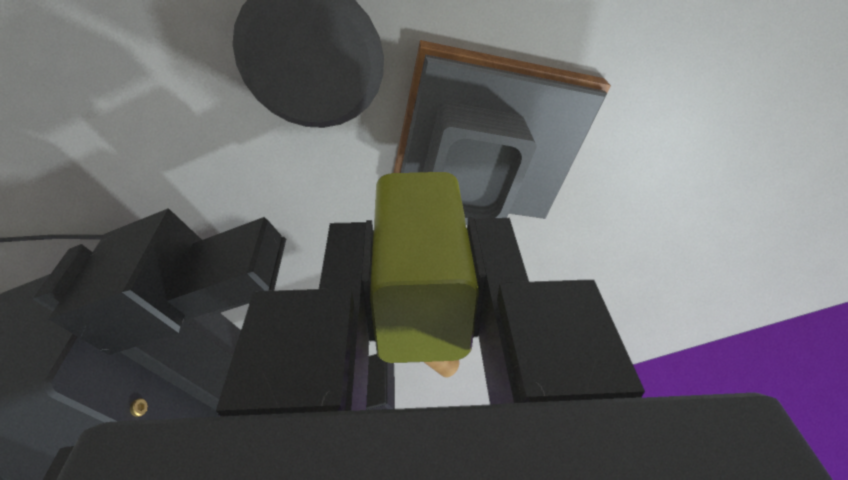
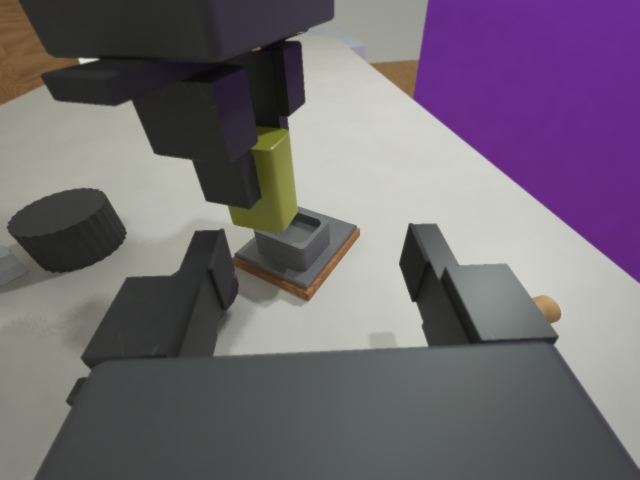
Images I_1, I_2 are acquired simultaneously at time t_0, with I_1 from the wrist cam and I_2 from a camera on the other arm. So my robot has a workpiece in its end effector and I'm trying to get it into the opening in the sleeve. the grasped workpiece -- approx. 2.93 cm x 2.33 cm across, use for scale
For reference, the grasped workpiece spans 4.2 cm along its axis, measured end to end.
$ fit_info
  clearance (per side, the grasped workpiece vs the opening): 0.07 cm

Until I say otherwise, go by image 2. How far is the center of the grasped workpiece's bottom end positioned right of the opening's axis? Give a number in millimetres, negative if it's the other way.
-13
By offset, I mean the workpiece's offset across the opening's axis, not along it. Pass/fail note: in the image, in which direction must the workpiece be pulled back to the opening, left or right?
Right
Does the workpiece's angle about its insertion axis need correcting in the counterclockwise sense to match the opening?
No.
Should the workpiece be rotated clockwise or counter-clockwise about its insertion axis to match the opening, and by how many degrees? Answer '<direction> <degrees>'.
clockwise 12
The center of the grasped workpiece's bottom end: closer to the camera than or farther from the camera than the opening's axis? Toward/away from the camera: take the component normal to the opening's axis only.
Closer
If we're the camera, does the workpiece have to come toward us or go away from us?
away from us
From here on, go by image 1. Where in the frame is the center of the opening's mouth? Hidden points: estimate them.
(476, 182)
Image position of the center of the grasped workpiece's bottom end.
(417, 213)
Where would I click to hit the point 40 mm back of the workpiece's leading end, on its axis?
(424, 319)
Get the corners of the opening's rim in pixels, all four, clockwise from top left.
(452, 136), (526, 148), (496, 222), (430, 213)
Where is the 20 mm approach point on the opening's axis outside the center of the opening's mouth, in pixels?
(485, 219)
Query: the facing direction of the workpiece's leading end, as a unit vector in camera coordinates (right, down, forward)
[-0.05, -0.66, 0.75]
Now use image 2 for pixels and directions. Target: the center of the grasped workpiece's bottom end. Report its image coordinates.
(265, 216)
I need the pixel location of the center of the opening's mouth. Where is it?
(291, 224)
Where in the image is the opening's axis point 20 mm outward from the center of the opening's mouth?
(288, 196)
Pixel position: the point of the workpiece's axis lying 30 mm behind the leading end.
(255, 162)
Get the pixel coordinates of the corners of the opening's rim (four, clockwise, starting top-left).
(258, 228), (283, 207), (324, 221), (301, 245)
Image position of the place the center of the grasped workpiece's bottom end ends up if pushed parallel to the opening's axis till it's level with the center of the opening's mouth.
(271, 245)
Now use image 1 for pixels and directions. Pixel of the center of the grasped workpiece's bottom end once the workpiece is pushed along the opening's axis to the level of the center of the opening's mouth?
(415, 175)
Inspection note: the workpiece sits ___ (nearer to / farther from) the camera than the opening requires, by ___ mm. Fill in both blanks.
Nearer to, 7 mm
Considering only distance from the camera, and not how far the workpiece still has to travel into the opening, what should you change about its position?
Move it farther from the camera
